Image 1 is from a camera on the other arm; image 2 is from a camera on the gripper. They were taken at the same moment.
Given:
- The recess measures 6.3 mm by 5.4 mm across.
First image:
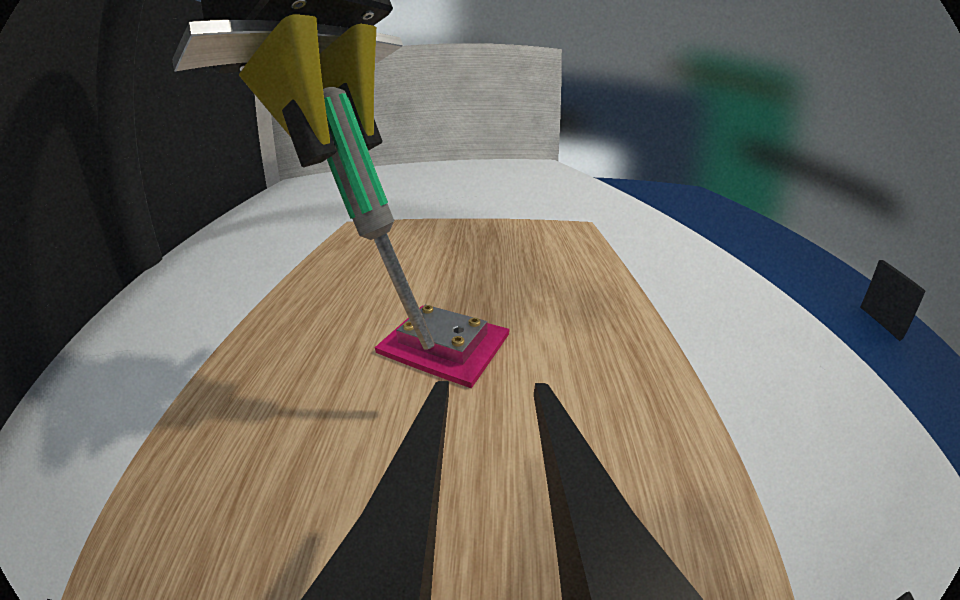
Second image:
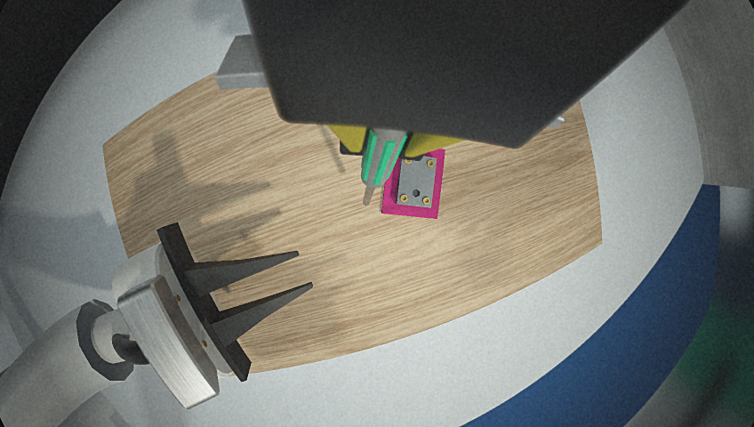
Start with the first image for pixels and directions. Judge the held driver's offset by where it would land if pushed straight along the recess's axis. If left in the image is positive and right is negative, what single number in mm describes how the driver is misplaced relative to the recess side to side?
+14.1 mm
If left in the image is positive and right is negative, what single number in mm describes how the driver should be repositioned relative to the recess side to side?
-14.1 mm
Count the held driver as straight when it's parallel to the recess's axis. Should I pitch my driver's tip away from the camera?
Yes.
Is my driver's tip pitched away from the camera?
No.
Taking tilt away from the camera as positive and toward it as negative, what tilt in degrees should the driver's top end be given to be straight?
-11°
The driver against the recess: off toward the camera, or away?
toward the camera
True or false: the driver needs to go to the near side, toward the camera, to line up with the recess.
False
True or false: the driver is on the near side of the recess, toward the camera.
True
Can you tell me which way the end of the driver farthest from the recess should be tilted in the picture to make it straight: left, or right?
Right
